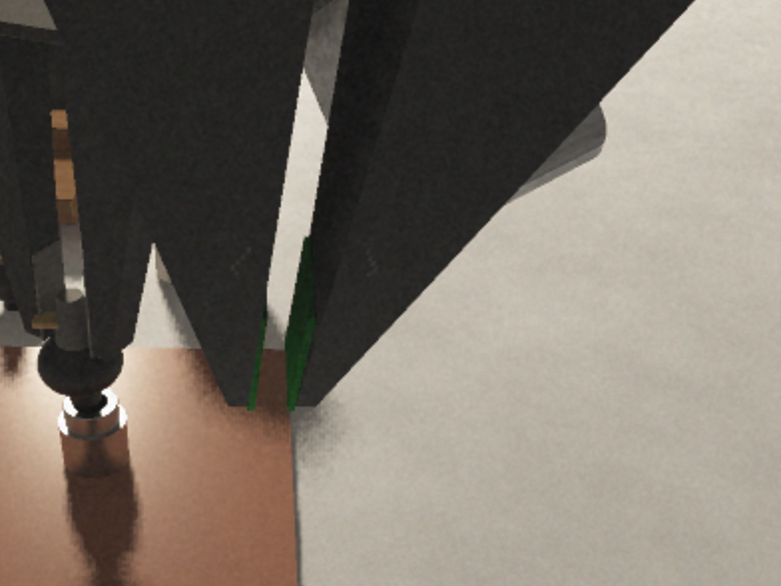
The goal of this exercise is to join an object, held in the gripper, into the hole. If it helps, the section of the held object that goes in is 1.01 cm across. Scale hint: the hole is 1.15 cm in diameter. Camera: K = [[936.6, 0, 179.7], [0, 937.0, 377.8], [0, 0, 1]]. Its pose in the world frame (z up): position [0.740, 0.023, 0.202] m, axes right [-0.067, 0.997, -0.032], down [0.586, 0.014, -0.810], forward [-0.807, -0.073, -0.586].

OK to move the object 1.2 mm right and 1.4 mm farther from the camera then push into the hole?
Yes. It's already straight, so go ahead.

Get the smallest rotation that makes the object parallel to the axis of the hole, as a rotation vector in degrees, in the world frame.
[-1, -2, 0]

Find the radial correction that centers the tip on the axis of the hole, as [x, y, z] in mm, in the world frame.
[-1.6, 0.9, 0.0]

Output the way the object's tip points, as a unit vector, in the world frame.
[-0.04, 0.02, -1.00]

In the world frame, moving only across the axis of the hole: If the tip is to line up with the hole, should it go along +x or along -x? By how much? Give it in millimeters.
1.6 mm -x

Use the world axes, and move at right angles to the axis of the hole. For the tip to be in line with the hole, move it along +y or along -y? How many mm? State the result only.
0.9 mm +y

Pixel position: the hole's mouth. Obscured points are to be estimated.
[90, 402]

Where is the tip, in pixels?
[86, 397]

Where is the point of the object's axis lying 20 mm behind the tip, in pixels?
[77, 345]

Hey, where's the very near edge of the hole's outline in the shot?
[91, 413]

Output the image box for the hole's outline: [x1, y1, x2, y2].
[72, 391, 108, 413]

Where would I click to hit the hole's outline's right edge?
[108, 399]

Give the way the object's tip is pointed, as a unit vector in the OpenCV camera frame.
[0.06, 0.79, 0.61]

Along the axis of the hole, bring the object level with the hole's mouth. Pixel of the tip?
[86, 405]

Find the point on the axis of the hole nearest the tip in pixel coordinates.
[89, 394]
